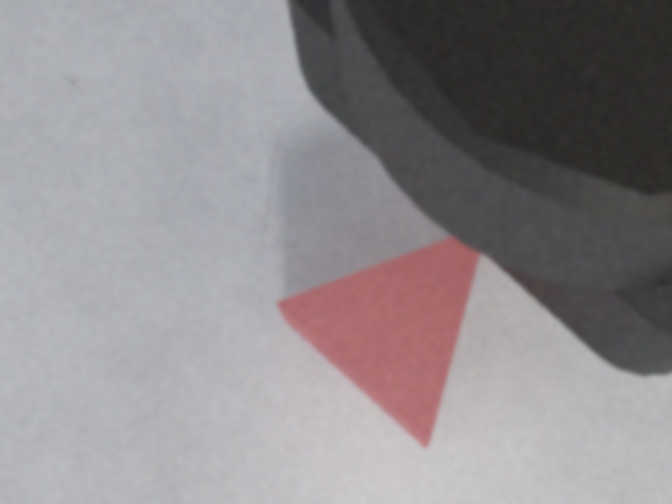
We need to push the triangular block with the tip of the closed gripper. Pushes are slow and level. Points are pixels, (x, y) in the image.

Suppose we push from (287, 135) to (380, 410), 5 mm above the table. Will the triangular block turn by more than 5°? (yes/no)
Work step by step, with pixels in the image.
In the image, it goes mostly down.
The center of mass is at (397, 331). Projected to the push's height, it's at (397, 337).
The push's line passes left of the center of mass.
Pushing down, left of the center of mass, turns it counterclockwise.
Answer: yes
